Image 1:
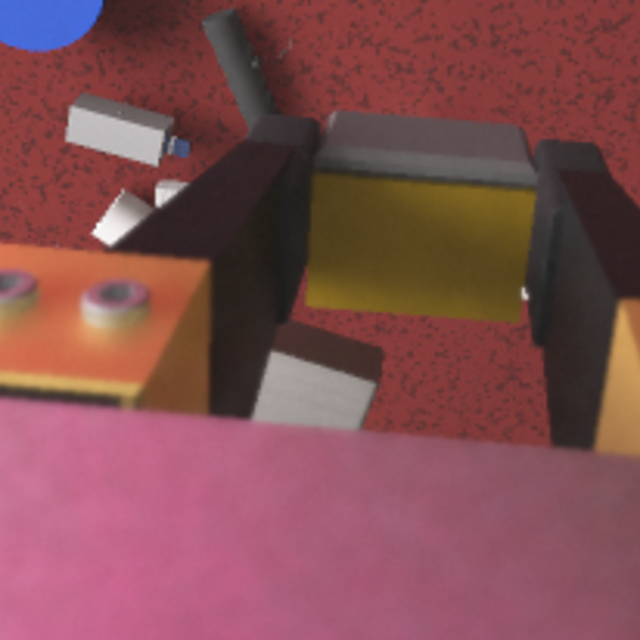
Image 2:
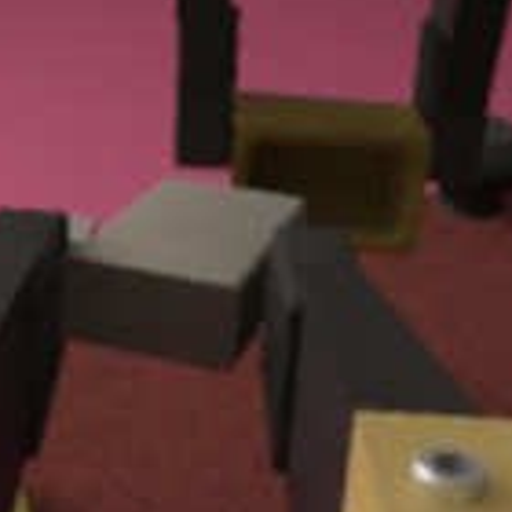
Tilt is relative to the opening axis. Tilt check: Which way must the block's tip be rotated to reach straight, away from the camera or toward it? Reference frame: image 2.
The tip must be rotated 3° toward the camera.

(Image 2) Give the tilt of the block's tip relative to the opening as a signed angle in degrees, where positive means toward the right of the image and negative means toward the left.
+15°

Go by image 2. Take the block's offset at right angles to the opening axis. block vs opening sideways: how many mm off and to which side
14.8 mm, left
